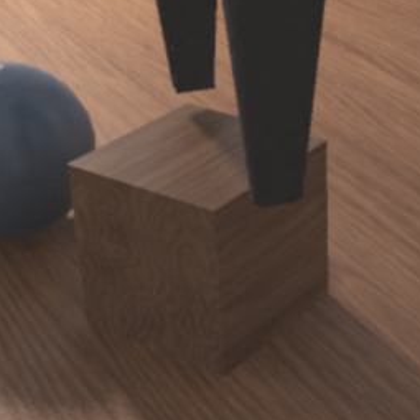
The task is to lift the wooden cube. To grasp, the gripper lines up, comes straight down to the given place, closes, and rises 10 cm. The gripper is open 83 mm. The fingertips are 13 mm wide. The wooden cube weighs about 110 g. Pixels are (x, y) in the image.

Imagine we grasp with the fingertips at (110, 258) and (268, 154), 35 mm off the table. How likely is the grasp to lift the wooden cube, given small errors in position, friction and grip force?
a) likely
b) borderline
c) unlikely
a
